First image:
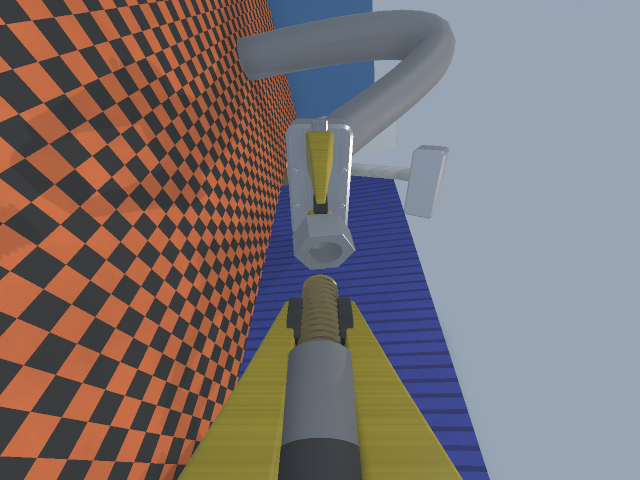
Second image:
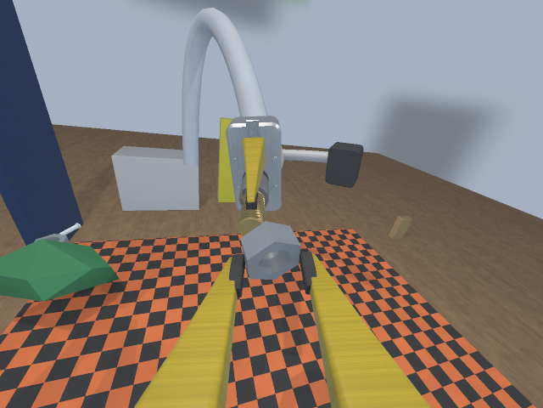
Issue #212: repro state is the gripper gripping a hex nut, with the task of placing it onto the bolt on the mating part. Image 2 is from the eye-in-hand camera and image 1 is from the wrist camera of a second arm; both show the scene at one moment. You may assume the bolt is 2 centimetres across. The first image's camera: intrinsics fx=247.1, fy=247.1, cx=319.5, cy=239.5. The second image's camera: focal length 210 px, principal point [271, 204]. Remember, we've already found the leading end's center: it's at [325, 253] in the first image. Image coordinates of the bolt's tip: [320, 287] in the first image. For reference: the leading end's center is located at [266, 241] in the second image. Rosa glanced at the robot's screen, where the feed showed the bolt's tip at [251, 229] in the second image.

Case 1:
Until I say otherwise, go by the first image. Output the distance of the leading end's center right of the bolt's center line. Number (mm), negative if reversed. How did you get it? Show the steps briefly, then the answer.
Leading end at [325, 253], bolt at [320, 287]
Gap along the axis ≈ 17.2 mm
Pushed straight on, it lands at [325, 272]
Its miss has a component of 6.0 px right
Scale that way ≈ 1.82 px/mm
Offset = 6.0 / 1.82 = 3.3 mm
Final answer: 3.3
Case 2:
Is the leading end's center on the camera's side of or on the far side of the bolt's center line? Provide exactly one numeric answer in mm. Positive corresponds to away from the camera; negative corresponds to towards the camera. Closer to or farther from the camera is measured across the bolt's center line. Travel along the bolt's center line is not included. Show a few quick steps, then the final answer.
The first image: leading end at [325, 253], bolt at [320, 287]
The second image: leading end at [266, 241], bolt at [251, 229]
Let g be the gap along the axis, d the offset away from the first image's camera, and s the offset to the right in the first image
s ≈ 3.3 mm
In the first image it looks 19.7 mm out along the axis: 0.68 g - 0.73 d + 0.01 s = 19.7
In the second image it looks 10.3 mm across the axis (right is positive): -0.99 d - 0.13 s = 10.3
Solving: g = 17.3 mm, d = -10.8 mm
Final answer: -10.8
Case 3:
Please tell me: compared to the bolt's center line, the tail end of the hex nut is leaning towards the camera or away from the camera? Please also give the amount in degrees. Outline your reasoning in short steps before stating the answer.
Leading end at [325, 253]
10 mm back along its center line: [323, 240]
If it were straight, that would be at [324, 244]
The difference has a component of 3.9 px towards the camera
At about 1.34 px/mm, that's 3.9 / 1.34 = 2.9 mm
Its tail end leans asin(2.9 / 10) = 17° that way, so its leading end points away from the camera
Final answer: 17° towards
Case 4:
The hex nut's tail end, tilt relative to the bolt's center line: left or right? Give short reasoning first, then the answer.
Leading end at [325, 253]
10 mm back along its center line: [323, 240]
If it were straight, that would be at [324, 244]
The difference has a component of 1.9 px left
At about 1.6 px/mm, that's 1.9 / 1.6 = 1.2 mm
Its tail end leans asin(1.2 / 10) = 7° that way, so its leading end points right
Final answer: Left
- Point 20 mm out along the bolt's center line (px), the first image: [320, 264]
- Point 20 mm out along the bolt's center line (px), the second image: [249, 248]
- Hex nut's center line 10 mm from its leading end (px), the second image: [271, 253]
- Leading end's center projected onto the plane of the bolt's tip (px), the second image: [266, 225]
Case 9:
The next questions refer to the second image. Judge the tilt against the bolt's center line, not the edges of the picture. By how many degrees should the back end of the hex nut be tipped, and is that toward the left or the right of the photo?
17°, toward the left.
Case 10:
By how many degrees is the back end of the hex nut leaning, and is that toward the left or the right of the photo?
17°, toward the right.
